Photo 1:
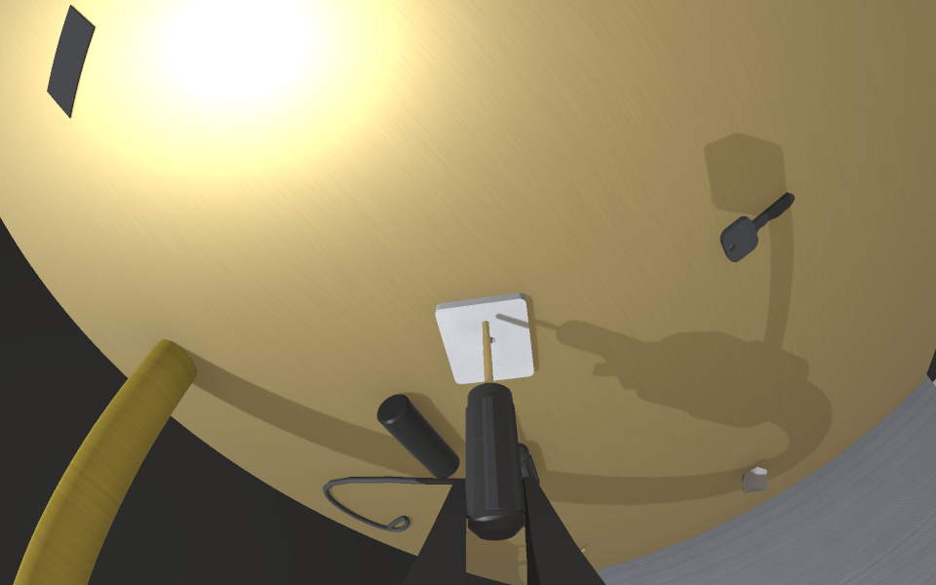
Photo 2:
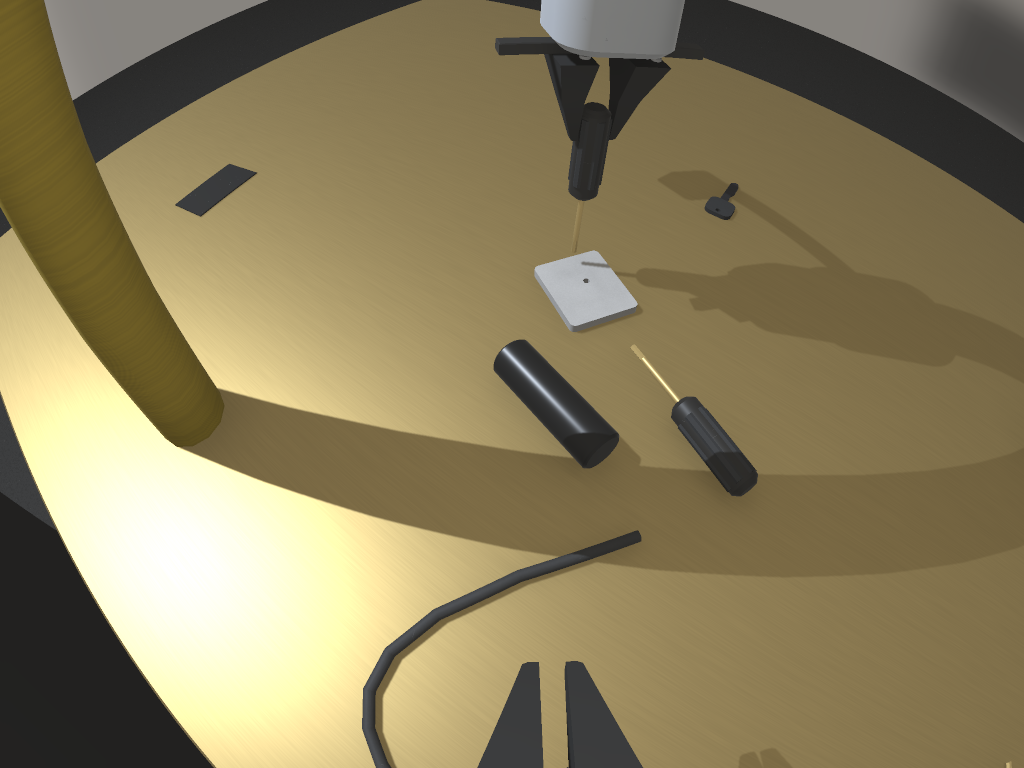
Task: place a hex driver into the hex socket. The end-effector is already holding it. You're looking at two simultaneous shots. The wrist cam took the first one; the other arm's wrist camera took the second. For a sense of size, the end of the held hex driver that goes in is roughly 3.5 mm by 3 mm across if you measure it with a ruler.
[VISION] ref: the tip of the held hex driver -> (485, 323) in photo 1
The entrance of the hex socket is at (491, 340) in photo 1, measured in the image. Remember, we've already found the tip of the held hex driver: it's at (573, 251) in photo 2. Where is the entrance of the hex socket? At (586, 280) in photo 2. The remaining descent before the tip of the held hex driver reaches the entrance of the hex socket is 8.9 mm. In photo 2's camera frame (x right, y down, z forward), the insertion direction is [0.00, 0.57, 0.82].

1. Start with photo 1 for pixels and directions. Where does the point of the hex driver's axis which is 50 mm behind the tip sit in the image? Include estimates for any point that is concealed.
(490, 406)
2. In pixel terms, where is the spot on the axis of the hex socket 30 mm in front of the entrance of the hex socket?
(492, 382)
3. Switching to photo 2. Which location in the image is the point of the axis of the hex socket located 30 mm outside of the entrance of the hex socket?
(591, 243)
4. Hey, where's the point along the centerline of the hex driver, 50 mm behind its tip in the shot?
(584, 184)
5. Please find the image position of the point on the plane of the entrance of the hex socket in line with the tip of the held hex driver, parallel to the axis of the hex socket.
(572, 262)
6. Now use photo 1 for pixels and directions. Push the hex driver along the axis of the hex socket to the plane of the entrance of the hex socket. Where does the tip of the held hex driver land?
(485, 311)
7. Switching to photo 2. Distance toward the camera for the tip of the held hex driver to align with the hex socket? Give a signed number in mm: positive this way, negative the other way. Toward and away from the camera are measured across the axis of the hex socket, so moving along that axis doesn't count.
15.2
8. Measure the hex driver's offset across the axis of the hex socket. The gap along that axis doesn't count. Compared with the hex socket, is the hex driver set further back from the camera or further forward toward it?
Further back
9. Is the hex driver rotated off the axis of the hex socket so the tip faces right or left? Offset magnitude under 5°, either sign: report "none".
none
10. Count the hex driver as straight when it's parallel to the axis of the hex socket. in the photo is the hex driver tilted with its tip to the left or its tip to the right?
left
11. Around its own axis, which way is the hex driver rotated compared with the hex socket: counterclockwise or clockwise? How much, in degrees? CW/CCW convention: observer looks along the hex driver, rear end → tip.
Unclear from this view: somewhere between 44° clockwise and 1° clockwise. A closer look or another angle would help.
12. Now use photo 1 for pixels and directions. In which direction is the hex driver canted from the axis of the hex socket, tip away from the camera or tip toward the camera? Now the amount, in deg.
0°
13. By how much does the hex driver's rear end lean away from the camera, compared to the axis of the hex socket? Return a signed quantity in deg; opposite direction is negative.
0
